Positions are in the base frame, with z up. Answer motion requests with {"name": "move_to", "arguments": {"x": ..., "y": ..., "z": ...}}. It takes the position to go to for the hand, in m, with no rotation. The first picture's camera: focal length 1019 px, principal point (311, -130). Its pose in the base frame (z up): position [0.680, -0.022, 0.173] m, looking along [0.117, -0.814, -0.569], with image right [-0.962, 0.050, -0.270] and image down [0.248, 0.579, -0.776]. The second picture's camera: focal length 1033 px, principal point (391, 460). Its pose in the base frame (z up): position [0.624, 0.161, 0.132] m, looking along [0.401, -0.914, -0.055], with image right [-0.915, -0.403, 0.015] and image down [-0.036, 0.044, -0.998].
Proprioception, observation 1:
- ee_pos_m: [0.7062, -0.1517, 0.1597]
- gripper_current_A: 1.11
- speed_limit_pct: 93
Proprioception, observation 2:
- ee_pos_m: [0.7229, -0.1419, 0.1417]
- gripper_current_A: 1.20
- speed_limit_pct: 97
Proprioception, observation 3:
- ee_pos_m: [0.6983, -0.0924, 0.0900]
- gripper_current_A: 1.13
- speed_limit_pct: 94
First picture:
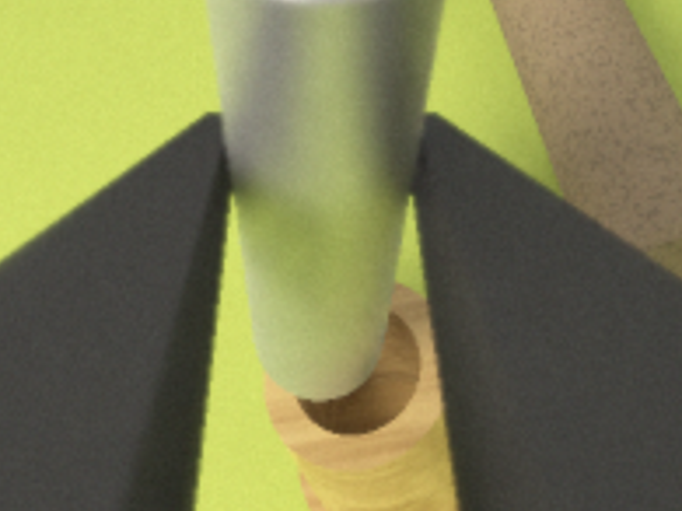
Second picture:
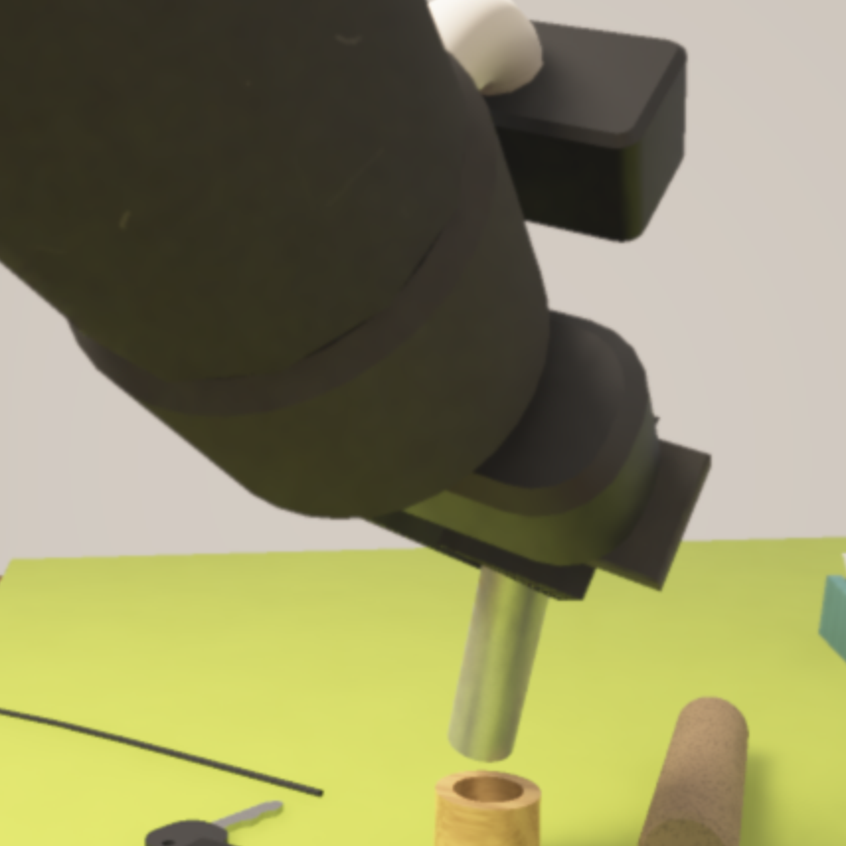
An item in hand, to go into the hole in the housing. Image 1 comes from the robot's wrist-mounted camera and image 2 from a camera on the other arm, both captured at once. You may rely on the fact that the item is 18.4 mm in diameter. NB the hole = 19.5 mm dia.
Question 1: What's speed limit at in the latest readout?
94%

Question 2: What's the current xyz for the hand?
[0.6983, -0.0924, 0.0900]

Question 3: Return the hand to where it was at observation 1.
{"name": "move_to", "arguments": {"x": 0.7062, "y": -0.1517, "z": 0.1597}}

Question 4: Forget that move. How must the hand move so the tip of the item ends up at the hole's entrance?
{"name": "move_to", "arguments": {"x": 0.6962, "y": -0.0933, "z": 0.0766}}
